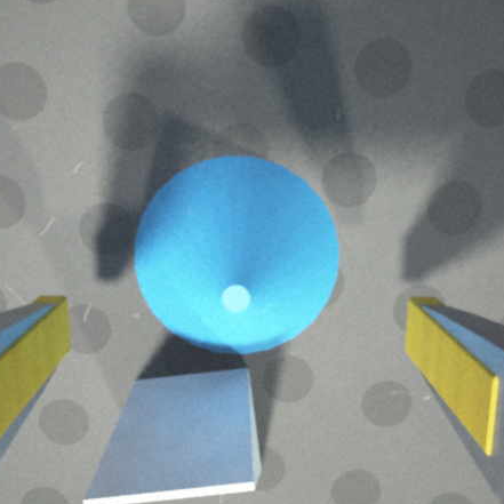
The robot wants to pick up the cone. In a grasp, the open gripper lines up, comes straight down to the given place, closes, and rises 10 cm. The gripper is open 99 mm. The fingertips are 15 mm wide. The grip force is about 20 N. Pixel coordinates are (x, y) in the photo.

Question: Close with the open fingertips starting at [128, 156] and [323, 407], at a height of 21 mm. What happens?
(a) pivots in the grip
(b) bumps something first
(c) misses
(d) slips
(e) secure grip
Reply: d
